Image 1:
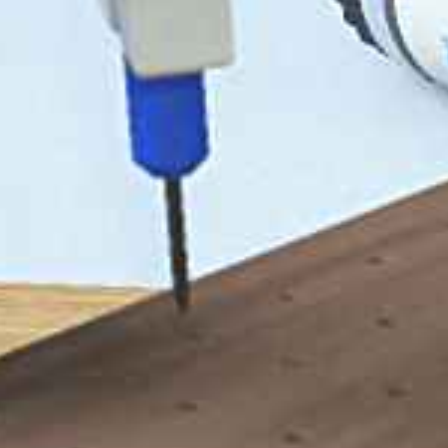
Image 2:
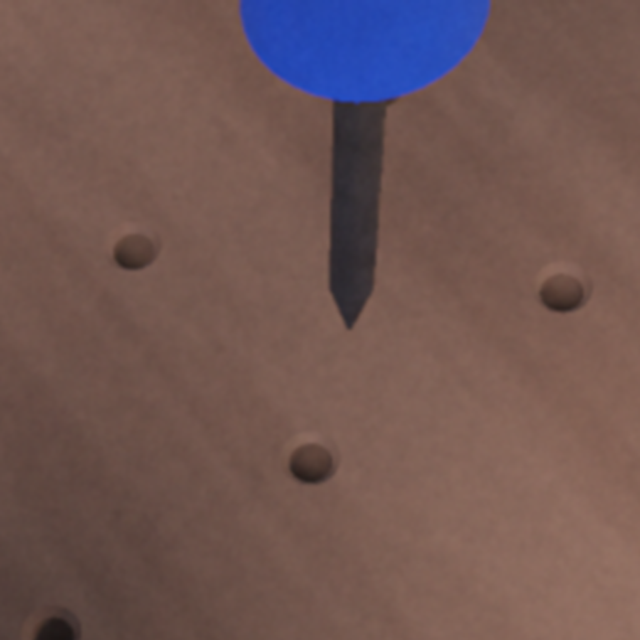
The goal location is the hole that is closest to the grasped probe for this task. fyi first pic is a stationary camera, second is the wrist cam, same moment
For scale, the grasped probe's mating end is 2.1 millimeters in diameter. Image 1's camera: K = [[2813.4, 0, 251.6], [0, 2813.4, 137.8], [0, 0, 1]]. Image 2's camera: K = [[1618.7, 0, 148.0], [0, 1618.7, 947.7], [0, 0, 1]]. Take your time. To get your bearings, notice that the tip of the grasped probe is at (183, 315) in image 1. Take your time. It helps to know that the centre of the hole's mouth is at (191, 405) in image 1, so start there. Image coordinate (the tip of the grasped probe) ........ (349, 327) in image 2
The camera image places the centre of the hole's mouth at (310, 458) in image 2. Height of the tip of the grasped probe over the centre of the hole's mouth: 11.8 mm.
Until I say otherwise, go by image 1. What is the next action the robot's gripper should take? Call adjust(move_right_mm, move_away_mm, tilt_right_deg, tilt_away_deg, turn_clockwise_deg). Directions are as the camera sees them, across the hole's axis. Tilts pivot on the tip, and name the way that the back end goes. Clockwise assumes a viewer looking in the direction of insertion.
adjust(0.1, 1.8, -1, 0, 0)
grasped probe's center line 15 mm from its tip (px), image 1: (173, 190)
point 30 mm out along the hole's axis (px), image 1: (169, 159)
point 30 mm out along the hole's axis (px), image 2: (314, 18)
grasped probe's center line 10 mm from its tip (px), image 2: (356, 176)
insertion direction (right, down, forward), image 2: [0.09, 0.25, 0.97]
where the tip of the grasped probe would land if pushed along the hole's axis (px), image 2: (343, 461)
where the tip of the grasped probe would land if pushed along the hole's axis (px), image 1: (191, 411)
